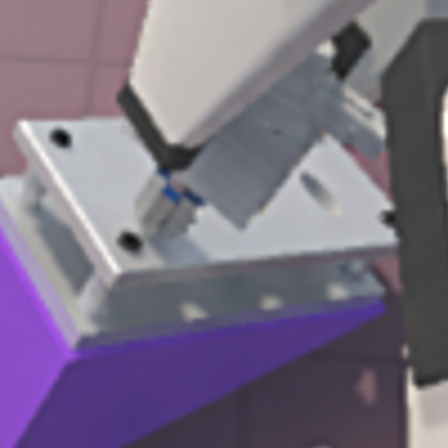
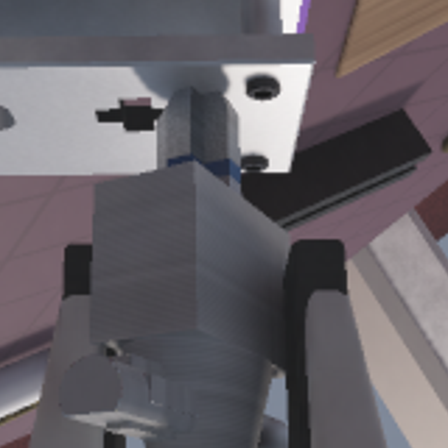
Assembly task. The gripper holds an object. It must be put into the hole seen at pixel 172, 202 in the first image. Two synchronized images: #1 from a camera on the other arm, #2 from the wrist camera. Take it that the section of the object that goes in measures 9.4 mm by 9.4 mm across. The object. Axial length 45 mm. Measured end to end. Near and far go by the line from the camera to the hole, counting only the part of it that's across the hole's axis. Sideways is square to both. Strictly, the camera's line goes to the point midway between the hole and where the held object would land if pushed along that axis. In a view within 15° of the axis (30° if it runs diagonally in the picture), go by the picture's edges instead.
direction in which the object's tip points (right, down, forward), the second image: [-0.01, -0.93, 0.36]
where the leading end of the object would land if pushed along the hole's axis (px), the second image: (197, 98)
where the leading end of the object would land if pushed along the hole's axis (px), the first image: (153, 225)
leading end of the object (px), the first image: (154, 223)
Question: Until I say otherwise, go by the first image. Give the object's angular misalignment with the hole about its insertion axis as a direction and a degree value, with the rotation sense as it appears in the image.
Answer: anticlockwise 27 deg
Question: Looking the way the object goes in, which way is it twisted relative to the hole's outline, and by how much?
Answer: Counterclockwise, 27°
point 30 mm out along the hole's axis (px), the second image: (134, 353)
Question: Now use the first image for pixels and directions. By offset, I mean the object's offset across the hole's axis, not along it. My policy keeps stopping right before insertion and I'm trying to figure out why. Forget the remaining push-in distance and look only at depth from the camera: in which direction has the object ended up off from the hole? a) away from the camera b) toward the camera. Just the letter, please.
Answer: b
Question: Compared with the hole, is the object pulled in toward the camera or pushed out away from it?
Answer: Pulled in
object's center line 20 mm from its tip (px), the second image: (199, 258)
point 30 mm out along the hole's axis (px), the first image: (254, 68)
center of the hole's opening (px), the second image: (137, 115)
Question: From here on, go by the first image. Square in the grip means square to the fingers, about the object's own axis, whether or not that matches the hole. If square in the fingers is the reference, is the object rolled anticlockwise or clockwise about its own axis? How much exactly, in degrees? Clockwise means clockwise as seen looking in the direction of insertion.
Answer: 27° anticlockwise
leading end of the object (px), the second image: (197, 101)
